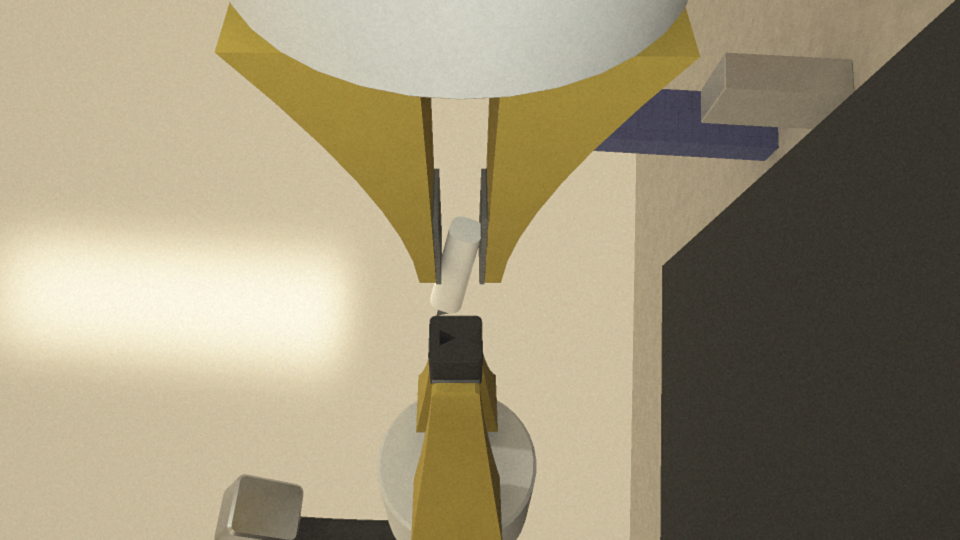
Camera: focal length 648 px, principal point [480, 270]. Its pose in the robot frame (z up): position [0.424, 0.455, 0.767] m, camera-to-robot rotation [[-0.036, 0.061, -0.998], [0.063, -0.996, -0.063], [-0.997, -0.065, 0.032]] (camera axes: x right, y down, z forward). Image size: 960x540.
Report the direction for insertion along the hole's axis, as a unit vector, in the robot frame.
[-0.74, -0.67, 0.01]

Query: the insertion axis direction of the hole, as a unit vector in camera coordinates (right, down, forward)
[-0.02, 0.62, 0.78]

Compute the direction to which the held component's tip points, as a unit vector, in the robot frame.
[-0.85, -0.51, 0.15]

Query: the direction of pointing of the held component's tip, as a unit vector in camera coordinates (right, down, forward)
[-0.16, 0.44, 0.88]

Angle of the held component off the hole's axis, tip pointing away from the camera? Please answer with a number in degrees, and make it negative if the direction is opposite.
12

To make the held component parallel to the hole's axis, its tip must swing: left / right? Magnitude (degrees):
Right, 7°

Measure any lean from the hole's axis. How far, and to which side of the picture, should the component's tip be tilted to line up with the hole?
7° to the right

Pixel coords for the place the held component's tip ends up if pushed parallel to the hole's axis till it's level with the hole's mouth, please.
[444, 331]

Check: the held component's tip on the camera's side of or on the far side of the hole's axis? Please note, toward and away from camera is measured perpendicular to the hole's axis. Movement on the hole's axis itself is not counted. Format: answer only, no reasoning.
Far side

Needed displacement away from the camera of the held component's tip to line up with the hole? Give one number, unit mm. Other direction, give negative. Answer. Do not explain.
-2.3

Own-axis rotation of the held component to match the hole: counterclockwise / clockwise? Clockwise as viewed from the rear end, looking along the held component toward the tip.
Counterclockwise

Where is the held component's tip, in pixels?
[444, 309]
